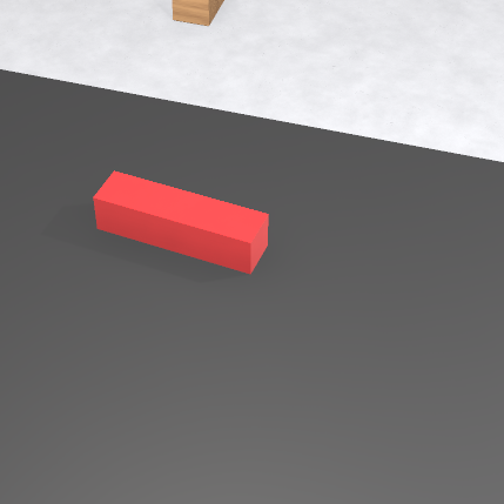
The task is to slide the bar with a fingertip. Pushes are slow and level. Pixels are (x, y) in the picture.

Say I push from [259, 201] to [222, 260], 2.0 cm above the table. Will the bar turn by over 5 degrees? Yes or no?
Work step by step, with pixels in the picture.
In the picture, it goes mostly down.
The center of mass is at [181, 221]. Projected to the push's height, it's at [180, 217].
The push's line passes right of the center of mass.
Pushing down, right of the center of mass, turns it clockwise.
Answer: Yes
